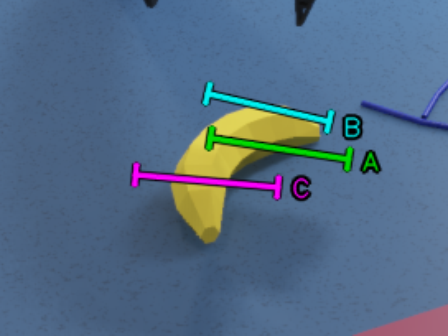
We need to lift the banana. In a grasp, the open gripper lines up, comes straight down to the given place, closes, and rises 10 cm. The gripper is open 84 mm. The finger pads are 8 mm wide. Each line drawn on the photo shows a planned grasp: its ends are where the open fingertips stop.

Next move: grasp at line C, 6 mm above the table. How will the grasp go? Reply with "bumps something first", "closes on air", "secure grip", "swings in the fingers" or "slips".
secure grip
